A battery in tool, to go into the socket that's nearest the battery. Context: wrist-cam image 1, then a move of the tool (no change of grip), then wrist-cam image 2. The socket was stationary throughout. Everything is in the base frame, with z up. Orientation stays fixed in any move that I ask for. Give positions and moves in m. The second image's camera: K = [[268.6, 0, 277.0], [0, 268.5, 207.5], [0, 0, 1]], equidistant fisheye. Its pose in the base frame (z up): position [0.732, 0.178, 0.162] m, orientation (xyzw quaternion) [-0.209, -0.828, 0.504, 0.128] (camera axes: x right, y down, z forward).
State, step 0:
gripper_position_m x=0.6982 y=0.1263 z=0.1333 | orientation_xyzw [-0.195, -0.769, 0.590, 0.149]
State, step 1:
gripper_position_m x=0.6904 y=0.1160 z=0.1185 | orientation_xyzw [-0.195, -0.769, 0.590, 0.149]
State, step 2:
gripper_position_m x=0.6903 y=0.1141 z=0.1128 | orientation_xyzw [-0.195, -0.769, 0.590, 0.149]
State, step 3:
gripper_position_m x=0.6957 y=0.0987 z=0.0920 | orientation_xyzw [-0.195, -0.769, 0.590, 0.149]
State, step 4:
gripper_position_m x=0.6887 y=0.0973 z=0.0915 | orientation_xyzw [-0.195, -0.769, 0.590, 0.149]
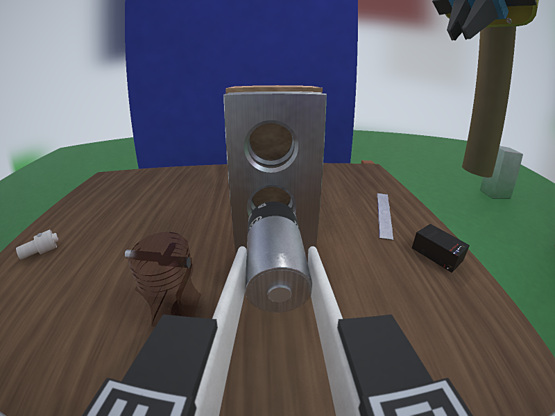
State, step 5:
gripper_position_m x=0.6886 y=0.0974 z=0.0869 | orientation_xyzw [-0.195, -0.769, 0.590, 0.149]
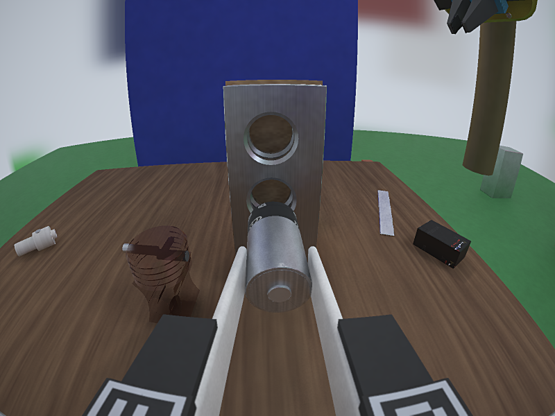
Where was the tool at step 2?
x=0.6903 y=0.1141 z=0.1128

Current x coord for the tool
0.6886 m
